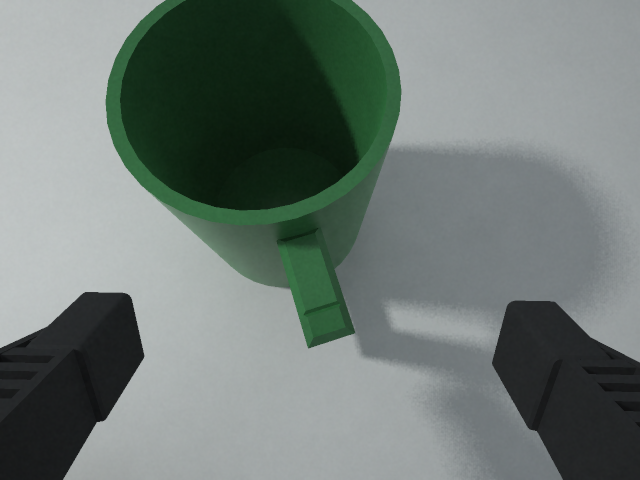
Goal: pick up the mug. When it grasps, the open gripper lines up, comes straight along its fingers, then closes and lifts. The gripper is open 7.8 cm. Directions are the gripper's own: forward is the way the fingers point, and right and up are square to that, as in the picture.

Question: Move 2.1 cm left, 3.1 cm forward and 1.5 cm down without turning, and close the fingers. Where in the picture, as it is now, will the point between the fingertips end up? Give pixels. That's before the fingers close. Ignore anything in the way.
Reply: (252, 304)

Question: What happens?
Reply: It's held firmly, and lifts cleanly.

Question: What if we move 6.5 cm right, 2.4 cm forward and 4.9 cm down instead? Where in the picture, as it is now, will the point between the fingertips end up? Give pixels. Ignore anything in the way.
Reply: (514, 409)
